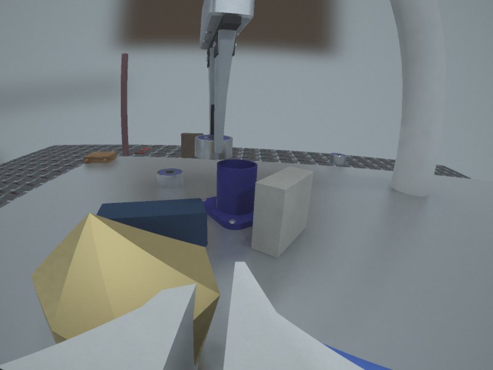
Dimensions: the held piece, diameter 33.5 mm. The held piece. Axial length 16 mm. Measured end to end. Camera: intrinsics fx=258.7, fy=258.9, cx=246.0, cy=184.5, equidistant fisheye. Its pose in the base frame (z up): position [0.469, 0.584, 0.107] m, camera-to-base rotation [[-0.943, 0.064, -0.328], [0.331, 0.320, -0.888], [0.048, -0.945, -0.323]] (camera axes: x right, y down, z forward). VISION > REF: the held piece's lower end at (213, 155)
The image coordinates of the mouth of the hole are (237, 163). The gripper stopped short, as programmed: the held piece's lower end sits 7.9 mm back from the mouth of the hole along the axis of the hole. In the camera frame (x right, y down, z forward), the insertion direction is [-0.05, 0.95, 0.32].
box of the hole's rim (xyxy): [218, 159, 255, 168]
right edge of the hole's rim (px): (255, 164)
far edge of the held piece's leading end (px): (214, 151)
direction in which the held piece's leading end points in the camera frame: [-0.06, 0.94, 0.34]
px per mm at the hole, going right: 1.1
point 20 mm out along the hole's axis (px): (238, 142)
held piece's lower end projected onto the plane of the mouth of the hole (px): (213, 163)
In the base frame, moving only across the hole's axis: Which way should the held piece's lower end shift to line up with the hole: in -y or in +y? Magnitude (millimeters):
Can't tell exactly from this view: probably between 2.0 mm +y and 12.0 mm +y. A closer look or another angle would help.
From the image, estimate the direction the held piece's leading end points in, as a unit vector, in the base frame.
[0.01, -0.02, -1.00]
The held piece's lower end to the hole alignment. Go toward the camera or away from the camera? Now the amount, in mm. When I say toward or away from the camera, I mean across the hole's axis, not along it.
Hard to tell from this view: probably between 3.0 mm toward and 12.0 mm away. I'd look again from closer, or from another side.
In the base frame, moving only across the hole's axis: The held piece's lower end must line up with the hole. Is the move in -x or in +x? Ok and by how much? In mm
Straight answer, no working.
-x, 21.5 mm
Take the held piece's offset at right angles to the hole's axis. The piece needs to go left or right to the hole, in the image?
Right
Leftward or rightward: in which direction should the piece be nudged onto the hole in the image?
Rightward
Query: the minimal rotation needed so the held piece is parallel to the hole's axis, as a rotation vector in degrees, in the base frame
[1, 0, 0]
